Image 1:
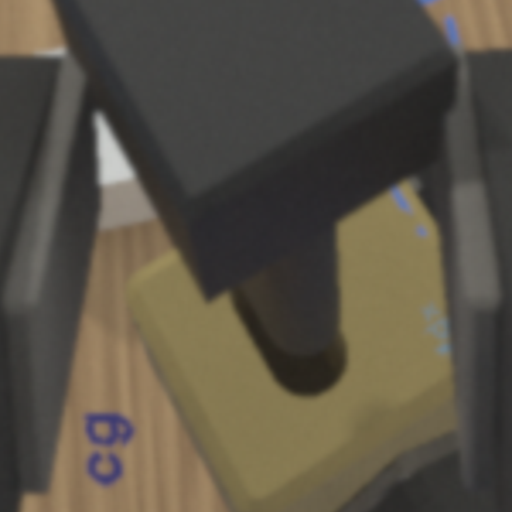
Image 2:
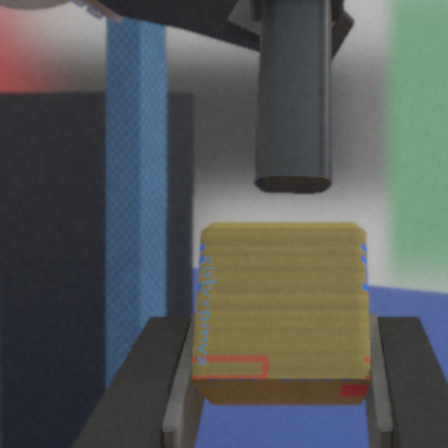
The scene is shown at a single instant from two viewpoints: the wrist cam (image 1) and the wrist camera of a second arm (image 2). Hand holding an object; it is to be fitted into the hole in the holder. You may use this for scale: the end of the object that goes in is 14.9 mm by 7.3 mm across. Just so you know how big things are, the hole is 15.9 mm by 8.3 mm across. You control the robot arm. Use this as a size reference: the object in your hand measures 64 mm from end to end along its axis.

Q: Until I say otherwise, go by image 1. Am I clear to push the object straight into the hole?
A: Yes. It's lined up and straight, so push it straight in.

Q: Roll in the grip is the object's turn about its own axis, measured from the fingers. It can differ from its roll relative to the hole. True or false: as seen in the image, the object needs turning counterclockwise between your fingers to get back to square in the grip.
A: False

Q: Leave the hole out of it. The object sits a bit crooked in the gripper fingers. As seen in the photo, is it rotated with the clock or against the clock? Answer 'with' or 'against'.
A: against

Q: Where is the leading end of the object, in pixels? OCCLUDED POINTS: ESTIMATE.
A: (282, 283)

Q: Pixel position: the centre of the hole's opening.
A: (287, 320)

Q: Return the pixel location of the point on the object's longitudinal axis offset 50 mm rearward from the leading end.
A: (255, 86)

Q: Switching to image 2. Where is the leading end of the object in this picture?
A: (293, 188)

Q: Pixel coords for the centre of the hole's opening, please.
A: (291, 252)

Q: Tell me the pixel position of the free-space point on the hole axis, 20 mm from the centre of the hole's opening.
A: (292, 152)

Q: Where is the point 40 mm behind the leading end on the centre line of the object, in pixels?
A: (296, 13)

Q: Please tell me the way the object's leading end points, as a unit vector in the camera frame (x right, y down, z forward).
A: [-0.01, 0.89, -0.45]

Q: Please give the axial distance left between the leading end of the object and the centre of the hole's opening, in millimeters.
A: 12.5 mm

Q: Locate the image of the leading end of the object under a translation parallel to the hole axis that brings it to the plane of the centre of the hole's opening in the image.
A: (292, 252)

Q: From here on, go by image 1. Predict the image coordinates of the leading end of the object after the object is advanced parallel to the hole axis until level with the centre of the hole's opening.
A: (286, 318)

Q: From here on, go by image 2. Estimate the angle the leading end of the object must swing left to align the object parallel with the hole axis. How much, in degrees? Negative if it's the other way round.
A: 0
